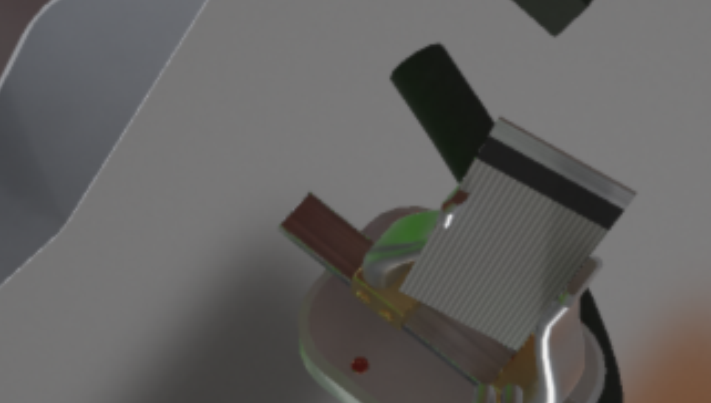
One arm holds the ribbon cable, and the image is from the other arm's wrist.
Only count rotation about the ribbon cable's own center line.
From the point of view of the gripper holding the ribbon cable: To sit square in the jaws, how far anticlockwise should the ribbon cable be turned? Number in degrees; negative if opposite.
14.2
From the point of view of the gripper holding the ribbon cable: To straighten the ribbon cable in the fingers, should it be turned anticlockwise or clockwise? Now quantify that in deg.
14.2° anticlockwise
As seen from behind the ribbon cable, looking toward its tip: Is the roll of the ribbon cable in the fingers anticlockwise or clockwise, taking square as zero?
clockwise
